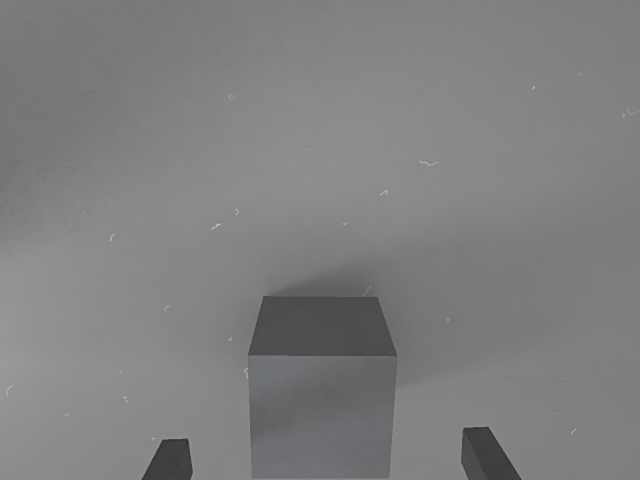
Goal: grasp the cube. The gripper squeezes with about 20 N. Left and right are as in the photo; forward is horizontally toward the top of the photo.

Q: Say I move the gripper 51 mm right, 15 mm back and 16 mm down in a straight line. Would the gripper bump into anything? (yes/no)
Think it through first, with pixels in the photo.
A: Path of the gripper's tip: (326, 450) to (453, 450)
Height above the table: 60 mm to 43 mm
After 25 mm, a finger hits the cube at (259, 472).
Answer: yes
